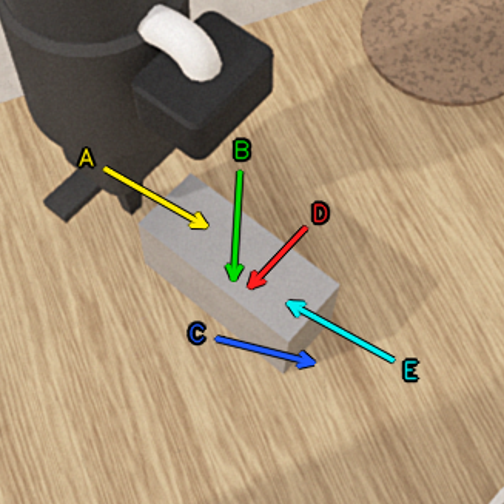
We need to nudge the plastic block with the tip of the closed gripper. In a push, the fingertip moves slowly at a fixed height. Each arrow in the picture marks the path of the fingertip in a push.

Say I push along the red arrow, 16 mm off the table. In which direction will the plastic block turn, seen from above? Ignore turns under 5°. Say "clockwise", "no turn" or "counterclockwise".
clockwise
